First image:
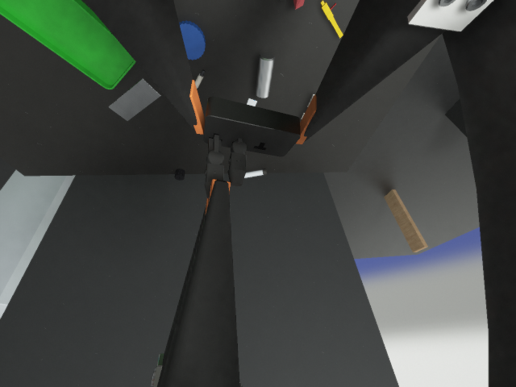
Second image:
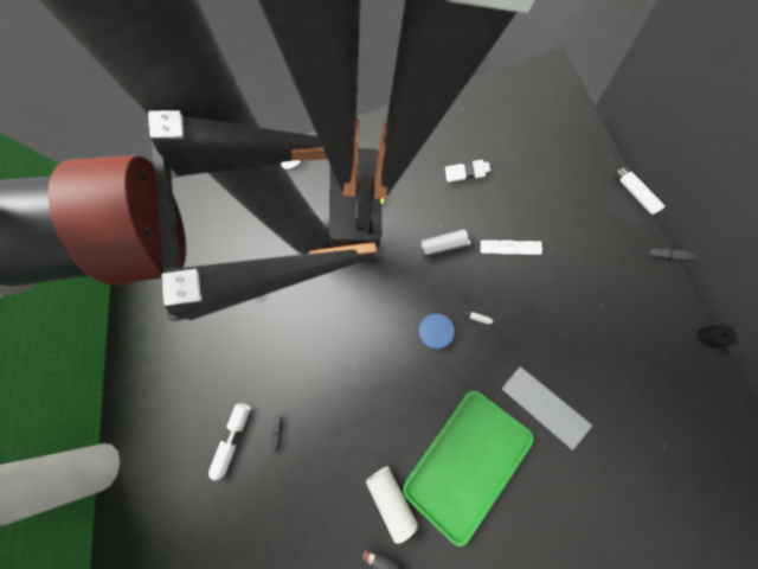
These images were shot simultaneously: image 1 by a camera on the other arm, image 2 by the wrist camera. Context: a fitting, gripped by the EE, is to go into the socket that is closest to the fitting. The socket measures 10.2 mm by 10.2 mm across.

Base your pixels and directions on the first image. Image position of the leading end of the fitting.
[215, 138]
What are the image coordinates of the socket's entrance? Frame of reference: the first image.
[215, 137]
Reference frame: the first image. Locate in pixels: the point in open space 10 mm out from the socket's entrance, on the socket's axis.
[214, 148]
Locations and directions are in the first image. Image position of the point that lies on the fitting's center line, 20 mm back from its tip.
[214, 162]
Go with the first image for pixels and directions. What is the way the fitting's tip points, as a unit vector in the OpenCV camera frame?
[-0.04, -0.95, 0.30]
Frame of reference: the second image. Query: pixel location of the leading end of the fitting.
[362, 226]
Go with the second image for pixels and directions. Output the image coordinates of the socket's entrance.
[365, 227]
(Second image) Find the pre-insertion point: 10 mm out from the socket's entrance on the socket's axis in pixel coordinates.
[365, 220]
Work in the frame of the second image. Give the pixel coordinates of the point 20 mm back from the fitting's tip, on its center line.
[363, 210]
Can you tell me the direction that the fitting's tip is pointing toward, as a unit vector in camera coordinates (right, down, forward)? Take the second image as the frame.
[-0.09, 0.30, 0.95]
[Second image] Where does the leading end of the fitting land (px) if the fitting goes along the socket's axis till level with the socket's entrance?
[362, 227]
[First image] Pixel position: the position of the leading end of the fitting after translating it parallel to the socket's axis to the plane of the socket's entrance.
[215, 136]
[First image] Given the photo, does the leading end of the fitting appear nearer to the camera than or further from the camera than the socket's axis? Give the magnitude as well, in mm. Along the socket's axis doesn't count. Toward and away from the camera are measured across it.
nearer, 2.0 mm
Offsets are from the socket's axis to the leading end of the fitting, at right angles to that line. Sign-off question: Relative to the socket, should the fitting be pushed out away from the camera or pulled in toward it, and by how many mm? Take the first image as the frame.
Out away from the camera, 2.0 mm
